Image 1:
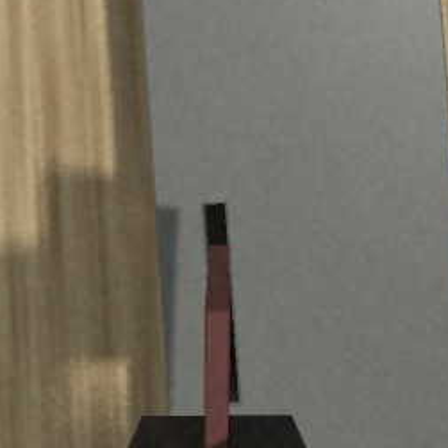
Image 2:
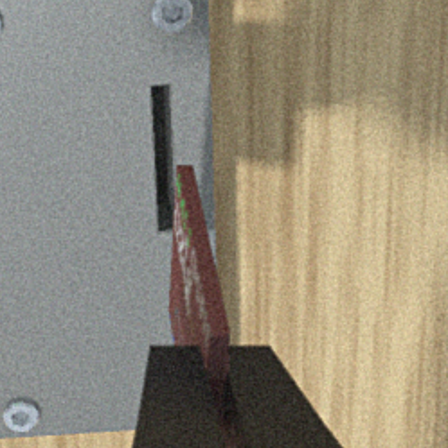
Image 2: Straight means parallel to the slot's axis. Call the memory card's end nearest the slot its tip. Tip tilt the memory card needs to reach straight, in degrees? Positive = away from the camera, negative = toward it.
+7°

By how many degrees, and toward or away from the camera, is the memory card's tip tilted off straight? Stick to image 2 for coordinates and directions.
7 degrees, toward the camera.

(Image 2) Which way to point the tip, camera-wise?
Away from the camera.

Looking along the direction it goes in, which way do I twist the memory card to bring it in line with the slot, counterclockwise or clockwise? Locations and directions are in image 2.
Twist it 4° counterclockwise.

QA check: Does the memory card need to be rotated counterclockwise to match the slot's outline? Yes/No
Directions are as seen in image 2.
Yes

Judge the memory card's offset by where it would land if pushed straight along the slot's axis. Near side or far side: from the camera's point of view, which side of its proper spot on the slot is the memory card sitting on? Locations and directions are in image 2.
Far side
